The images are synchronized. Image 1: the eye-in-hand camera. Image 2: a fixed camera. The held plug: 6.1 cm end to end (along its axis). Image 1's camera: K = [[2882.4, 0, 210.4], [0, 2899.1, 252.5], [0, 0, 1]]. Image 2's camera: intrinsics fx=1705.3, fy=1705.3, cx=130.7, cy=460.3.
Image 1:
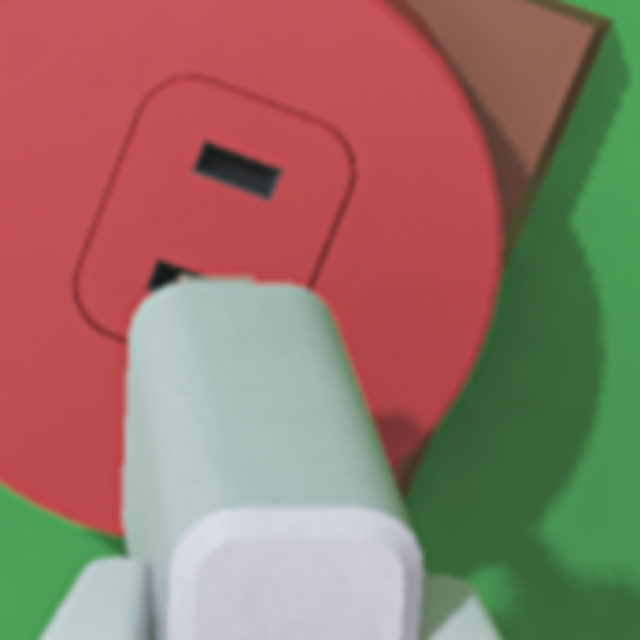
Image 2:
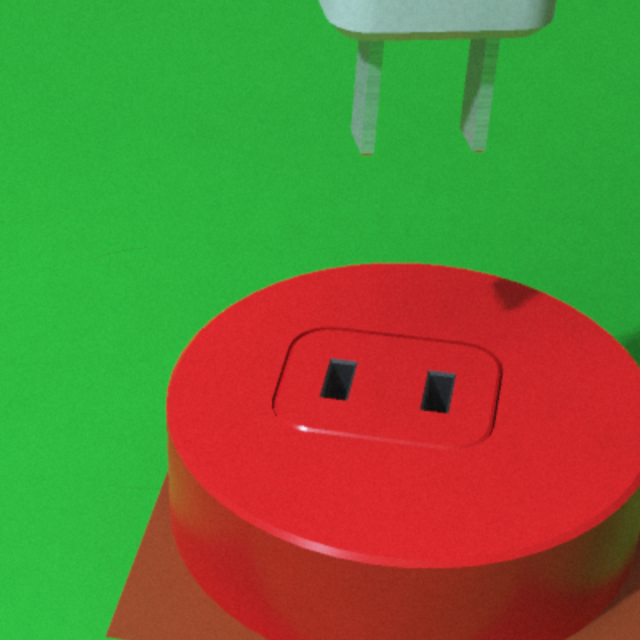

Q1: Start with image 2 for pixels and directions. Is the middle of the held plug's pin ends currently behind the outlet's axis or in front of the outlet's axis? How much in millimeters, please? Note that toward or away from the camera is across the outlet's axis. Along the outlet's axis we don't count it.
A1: In front, 0.1 mm
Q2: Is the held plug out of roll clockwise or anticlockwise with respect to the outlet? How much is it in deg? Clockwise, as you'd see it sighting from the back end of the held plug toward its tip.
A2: Anticlockwise, 19°
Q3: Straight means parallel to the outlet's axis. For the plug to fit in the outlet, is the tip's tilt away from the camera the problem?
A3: No
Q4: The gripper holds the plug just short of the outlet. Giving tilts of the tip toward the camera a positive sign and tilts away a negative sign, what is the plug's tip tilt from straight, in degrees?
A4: +5°
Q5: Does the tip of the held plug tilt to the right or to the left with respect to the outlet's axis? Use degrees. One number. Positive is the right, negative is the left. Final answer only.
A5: -2
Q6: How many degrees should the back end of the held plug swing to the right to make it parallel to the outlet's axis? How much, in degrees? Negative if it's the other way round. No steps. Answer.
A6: -2
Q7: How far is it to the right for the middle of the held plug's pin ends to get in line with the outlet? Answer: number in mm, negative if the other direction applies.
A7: -1.3
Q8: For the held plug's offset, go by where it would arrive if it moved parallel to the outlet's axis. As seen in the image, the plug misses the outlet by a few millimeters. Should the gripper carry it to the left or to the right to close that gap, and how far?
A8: To the left, 1.3 mm
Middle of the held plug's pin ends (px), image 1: (211, 353)
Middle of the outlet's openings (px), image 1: (213, 230)
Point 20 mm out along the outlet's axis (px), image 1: (215, 288)
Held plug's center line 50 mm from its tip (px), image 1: (274, 611)
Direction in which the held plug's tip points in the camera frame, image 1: [-0.09, -0.32, 0.94]
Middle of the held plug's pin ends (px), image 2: (417, 143)
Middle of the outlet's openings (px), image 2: (388, 385)
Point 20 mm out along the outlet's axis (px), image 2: (397, 253)
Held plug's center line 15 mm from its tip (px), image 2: (430, 16)
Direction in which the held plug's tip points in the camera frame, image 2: [0.00, 0.82, 0.58]
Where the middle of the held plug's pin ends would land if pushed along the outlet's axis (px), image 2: (398, 386)
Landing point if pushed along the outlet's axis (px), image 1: (208, 242)
